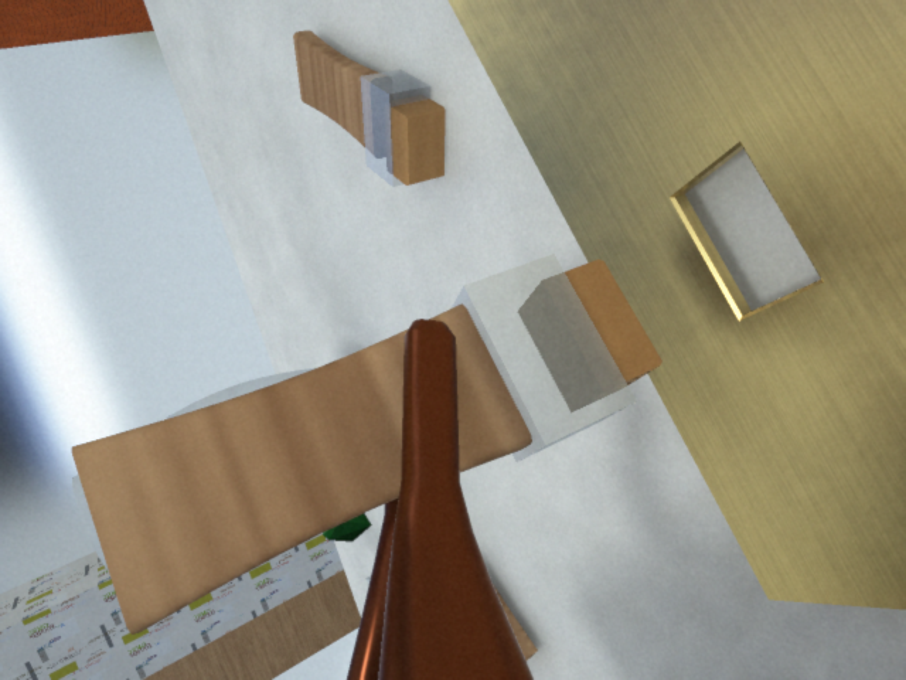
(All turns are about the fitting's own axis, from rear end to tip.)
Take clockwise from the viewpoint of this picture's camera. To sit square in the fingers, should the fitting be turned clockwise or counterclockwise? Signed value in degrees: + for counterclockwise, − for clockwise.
8
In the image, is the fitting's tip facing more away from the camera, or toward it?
away
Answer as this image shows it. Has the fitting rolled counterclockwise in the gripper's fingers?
no
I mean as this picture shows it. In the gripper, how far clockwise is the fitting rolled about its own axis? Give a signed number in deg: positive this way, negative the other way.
8
